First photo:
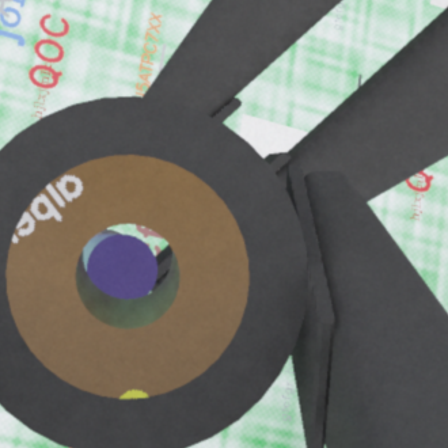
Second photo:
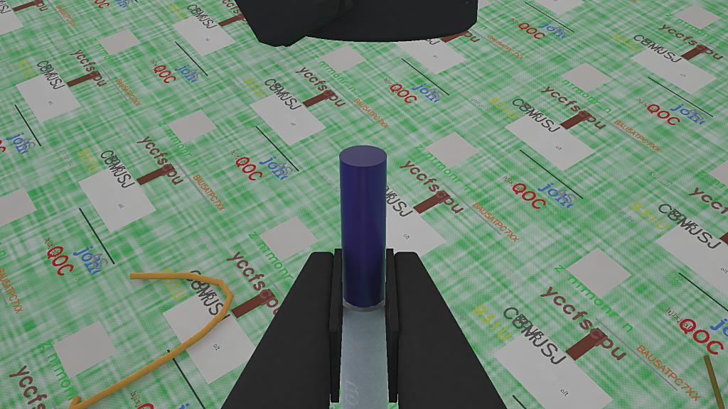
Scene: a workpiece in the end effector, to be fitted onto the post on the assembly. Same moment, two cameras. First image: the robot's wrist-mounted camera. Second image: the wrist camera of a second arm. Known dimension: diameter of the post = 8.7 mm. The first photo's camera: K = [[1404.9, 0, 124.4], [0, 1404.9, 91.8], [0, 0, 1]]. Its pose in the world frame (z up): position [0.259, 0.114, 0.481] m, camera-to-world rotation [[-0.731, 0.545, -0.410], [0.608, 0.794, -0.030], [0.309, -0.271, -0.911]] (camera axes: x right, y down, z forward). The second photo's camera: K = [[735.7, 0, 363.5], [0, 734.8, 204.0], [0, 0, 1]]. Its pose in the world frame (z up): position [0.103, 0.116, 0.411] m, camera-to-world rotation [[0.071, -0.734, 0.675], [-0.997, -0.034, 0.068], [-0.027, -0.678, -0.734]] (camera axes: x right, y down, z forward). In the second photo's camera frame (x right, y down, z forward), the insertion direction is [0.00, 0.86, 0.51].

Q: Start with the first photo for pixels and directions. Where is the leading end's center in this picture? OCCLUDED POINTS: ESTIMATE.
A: (127, 254)
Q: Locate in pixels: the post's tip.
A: (122, 269)
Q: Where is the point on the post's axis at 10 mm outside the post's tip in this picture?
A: (129, 271)
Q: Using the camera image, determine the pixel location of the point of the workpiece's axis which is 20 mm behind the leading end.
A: (127, 274)
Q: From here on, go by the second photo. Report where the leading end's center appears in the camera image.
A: (377, 23)
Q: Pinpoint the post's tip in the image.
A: (363, 155)
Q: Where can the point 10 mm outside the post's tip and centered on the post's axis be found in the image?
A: (362, 104)
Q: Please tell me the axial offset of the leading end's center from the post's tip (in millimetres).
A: 24 mm
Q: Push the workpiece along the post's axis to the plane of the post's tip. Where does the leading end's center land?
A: (377, 156)
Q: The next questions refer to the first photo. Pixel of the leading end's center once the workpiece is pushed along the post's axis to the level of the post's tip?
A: (110, 251)
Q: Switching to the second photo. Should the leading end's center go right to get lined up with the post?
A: No
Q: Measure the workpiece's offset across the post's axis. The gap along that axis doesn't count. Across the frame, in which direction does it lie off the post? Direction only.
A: right
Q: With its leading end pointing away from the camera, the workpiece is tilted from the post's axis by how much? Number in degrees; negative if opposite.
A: -7
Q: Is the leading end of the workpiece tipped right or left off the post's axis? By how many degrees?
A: 0°
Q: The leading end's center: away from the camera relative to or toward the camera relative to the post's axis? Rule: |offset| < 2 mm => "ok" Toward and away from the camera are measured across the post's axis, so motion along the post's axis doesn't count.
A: ok
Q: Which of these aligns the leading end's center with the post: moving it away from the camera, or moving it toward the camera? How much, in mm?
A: 0 mm
